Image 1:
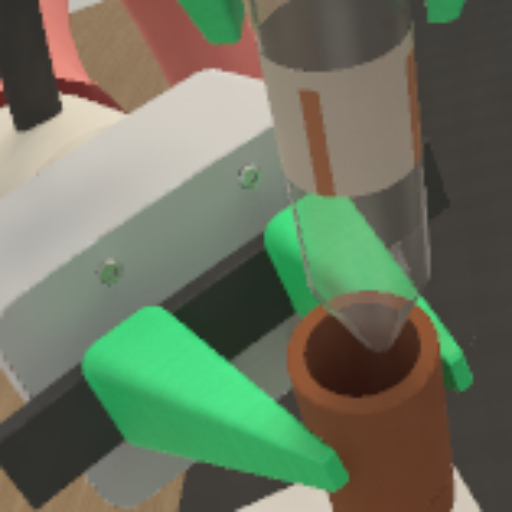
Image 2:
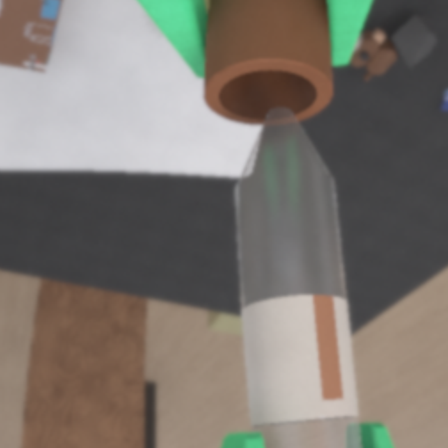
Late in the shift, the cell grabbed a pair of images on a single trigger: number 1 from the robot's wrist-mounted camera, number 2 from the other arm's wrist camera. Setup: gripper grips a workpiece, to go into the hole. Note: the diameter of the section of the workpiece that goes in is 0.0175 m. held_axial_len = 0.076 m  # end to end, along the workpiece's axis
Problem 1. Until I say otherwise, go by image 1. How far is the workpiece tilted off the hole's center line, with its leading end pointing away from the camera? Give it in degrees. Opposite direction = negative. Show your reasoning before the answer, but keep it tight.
If it were straight, the workpiece would be seen about 38° from end-on
It's seen about 40° from end-on
Its tail end leans 40 - 38 = 2° further from the camera, so its leading end points nearer to the camera
So: -2
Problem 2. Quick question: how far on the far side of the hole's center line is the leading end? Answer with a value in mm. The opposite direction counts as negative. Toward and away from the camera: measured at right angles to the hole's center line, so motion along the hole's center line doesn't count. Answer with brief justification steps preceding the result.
Image 1: leading end at [379, 340], hole at [361, 348]
Image 2: leading end at [280, 113], hole at [267, 96]
Let g be the gap along the axis, d the offset away from image 1's camera, and s the offset to the right in image 1
s ≈ 2.9 mm
In image 1 it looks 0.6 mm out along the axis: 0.61 g + 0.79 d - 0.01 s = 0.6
In image 2 it looks 3.2 mm out along the axis: 0.85 g - 0.48 d + 0.21 s = 3.2
Solving: g = 2.4 mm, d = -1.1 mm
So: -1.1
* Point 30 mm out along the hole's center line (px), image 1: [334, 213]
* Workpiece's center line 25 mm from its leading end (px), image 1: [361, 222]
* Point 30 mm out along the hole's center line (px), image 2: [271, 249]
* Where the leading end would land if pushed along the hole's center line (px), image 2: [279, 102]
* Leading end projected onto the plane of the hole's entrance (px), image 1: [381, 350]
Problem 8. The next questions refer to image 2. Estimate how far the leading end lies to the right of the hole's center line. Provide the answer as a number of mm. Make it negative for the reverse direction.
2.2
